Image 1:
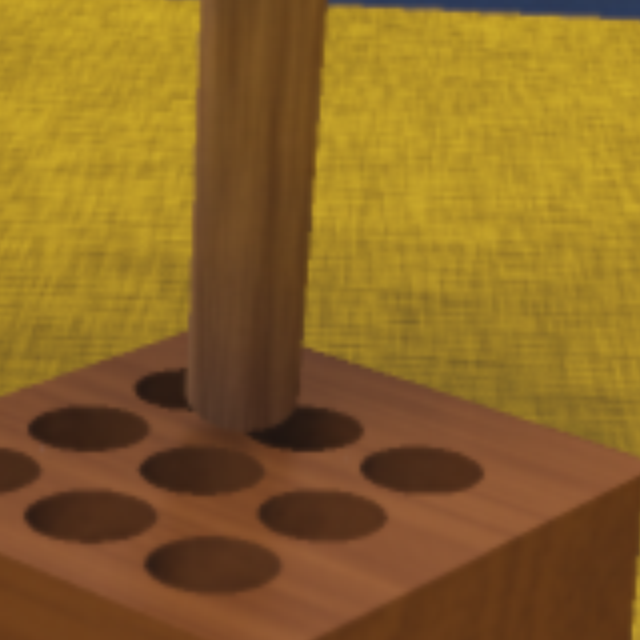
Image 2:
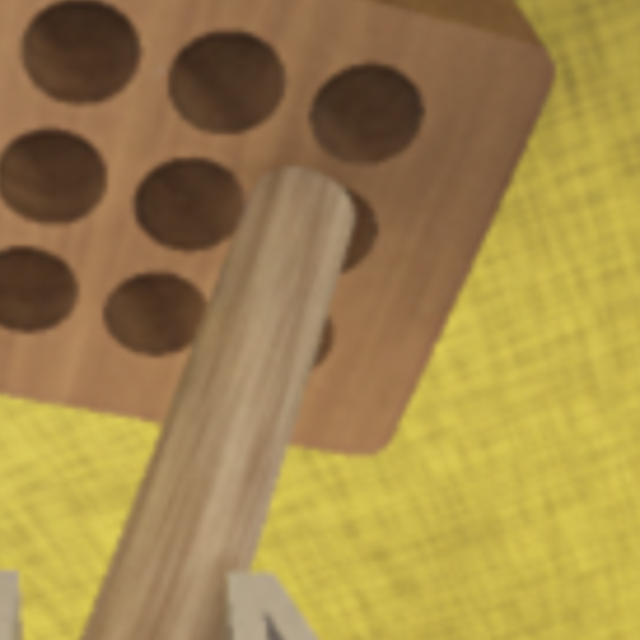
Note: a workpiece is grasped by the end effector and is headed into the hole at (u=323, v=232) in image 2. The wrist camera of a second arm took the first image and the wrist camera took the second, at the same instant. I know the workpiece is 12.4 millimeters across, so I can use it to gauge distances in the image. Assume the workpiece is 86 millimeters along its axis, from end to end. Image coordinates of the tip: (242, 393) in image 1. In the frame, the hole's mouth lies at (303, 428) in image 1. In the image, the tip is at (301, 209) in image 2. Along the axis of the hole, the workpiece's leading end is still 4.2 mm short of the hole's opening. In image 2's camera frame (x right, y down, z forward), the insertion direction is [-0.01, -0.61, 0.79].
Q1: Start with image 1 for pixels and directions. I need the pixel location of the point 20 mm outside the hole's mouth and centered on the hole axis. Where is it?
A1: (310, 258)

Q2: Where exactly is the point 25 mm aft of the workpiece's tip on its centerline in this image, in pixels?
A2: (252, 214)

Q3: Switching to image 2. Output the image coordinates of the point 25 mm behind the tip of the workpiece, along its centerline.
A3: (249, 365)

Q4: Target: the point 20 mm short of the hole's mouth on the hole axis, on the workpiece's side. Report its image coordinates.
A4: (344, 332)

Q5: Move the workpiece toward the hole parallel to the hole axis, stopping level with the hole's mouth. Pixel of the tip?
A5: (297, 190)

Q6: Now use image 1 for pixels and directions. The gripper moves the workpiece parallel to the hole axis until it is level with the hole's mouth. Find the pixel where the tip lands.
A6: (241, 428)

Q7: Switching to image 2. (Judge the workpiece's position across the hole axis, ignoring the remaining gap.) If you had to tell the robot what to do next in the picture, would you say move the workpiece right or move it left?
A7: I'd say move it right.

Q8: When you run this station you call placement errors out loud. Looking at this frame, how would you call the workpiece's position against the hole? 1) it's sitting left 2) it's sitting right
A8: 1

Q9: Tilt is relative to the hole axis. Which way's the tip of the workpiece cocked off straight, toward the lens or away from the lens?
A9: Toward

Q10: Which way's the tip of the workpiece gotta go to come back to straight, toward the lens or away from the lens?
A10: Away

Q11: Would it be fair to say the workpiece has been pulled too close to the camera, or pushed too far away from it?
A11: pulled

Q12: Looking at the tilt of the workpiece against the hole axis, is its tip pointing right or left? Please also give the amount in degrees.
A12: 19° right

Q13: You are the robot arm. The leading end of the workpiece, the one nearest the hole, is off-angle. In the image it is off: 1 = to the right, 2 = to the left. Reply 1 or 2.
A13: 1
